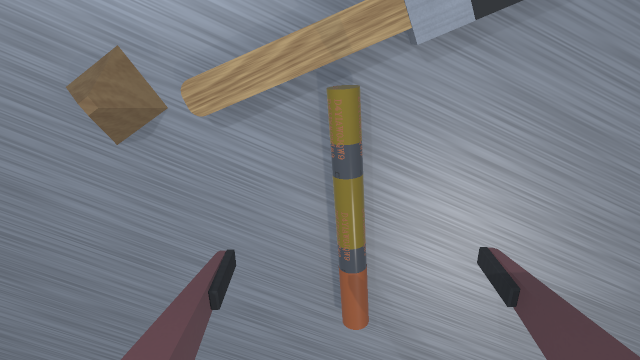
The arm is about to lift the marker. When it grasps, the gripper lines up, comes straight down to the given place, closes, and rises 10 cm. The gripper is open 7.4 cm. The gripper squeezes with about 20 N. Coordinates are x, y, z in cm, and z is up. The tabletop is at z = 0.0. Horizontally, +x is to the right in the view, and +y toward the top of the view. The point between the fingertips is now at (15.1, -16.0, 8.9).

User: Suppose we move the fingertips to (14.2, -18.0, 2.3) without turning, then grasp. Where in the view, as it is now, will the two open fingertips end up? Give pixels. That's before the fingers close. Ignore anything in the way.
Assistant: (251, 217) and (399, 215)

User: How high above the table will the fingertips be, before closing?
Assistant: 2.3 cm

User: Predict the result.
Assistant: The fingers miss it, and close on air.

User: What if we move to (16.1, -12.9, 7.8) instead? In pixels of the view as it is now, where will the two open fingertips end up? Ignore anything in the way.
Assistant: (269, 150) and (514, 147)

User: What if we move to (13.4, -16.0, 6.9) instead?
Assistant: (201, 225) and (407, 223)

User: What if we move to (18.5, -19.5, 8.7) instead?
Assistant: (343, 339) and (557, 337)
